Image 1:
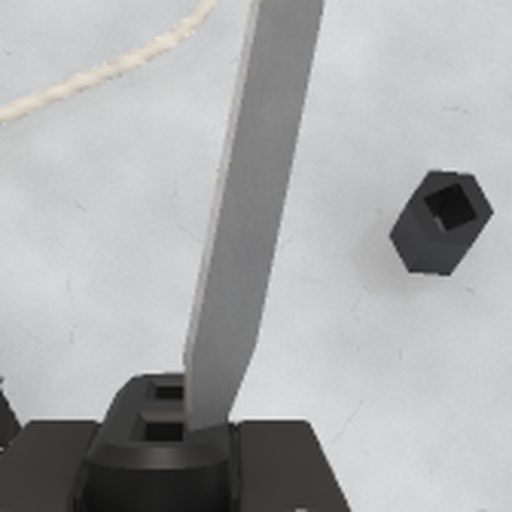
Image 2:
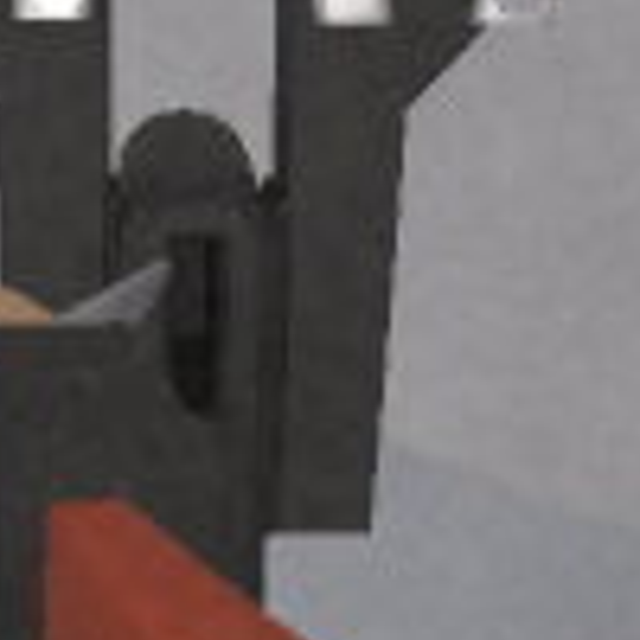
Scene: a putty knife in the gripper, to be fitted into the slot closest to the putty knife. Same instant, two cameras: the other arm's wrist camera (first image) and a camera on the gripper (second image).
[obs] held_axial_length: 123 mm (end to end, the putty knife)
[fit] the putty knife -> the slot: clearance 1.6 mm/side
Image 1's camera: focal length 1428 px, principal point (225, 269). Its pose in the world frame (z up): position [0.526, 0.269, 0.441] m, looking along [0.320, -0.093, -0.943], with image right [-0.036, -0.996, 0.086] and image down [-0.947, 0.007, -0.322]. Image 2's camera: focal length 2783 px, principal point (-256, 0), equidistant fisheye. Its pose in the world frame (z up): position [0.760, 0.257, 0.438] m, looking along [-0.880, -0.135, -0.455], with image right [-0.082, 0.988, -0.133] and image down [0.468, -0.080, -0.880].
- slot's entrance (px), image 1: (162, 426)
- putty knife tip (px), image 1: (205, 426)
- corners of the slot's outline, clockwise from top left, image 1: (146, 413), (185, 413), (180, 440), (137, 440)
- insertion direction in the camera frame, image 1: [0.00, 1.00, 0.07]
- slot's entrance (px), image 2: (195, 330)
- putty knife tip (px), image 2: (145, 309)
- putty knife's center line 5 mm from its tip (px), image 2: (135, 315)
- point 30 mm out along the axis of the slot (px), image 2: (207, 410)
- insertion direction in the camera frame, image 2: [0.13, -0.09, 0.99]
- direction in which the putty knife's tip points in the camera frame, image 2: [0.31, -0.01, 0.95]
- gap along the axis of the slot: 0.3 mm
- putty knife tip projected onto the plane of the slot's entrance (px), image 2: (145, 308)
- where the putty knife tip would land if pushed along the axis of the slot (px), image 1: (205, 429)
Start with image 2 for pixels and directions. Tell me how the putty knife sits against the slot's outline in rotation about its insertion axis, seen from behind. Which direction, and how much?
Clockwise, 32 degrees
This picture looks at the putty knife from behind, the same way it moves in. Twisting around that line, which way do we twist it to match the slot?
Counterclockwise.
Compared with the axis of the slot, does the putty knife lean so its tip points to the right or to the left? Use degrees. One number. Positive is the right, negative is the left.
11
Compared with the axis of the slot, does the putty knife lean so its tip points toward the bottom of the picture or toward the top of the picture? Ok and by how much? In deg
5° down
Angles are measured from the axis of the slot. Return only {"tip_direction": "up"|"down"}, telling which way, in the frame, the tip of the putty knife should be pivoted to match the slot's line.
{"tip_direction": "up"}
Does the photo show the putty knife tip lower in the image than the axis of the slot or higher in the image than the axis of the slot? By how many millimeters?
1.9 mm higher
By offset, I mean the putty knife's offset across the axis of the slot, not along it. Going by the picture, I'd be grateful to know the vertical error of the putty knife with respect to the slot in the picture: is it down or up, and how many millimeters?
Up, 1.9 mm
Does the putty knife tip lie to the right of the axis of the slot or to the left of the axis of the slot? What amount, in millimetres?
4.5 mm left
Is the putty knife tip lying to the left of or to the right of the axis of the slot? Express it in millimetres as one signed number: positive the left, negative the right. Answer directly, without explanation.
4.5
